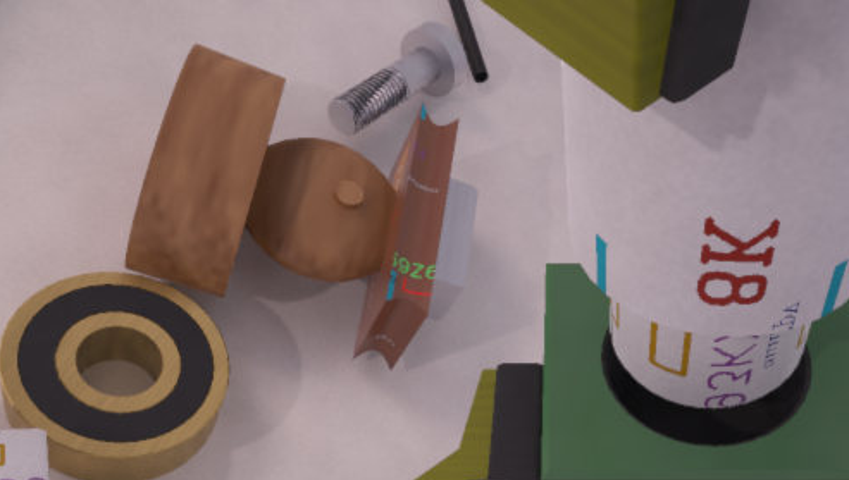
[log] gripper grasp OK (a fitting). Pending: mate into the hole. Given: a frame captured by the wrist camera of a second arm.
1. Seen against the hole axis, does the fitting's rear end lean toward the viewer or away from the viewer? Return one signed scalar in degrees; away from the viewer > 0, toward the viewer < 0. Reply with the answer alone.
+0.4
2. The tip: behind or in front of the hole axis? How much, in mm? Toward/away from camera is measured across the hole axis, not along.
2.6 mm behind
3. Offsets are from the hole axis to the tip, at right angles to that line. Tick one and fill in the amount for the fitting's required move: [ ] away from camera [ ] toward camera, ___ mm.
Toward camera, 2.6 mm
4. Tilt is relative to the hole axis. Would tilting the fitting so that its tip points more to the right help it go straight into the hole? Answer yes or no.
no
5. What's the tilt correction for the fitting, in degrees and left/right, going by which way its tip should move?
1.9° left
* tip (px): (706, 334)
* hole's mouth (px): (706, 358)
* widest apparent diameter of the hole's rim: 202 px
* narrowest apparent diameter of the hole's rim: 156 px
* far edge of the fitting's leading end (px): (718, 270)
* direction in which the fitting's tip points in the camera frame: [0.03, 0.57, 0.82]
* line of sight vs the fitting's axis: 40.8°
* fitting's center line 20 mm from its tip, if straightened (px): (728, 217)
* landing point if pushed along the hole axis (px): (704, 342)
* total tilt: 1.9°
